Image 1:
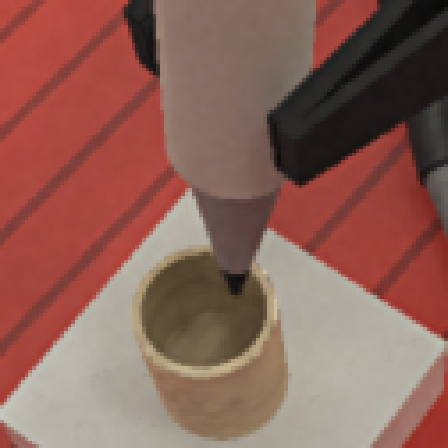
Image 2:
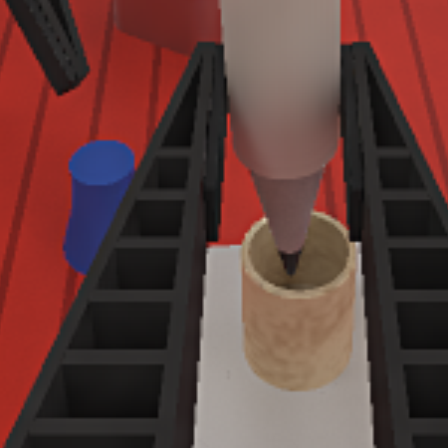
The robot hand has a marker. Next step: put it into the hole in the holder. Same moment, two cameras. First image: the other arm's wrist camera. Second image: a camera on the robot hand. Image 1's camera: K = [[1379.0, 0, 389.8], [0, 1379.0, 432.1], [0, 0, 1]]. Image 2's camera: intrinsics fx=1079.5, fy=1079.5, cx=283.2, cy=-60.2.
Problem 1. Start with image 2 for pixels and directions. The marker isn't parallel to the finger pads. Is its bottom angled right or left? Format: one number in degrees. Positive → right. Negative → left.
2

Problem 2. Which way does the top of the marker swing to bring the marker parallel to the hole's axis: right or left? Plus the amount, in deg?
1° right

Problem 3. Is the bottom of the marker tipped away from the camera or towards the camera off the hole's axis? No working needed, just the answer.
Away

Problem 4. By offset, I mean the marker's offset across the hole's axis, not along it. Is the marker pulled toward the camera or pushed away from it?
pulled

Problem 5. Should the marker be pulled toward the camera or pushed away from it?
pushed
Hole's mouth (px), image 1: [203, 309]
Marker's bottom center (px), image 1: [235, 290]
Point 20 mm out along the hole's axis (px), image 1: [186, 248]
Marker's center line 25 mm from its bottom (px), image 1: [235, 199]
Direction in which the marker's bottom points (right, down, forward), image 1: [-0.10, 0.42, 0.90]
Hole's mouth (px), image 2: [298, 250]
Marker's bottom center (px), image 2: [290, 271]
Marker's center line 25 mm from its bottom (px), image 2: [287, 187]
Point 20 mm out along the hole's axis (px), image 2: [299, 174]
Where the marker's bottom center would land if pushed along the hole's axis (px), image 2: [290, 272]
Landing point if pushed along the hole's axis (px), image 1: [235, 291]
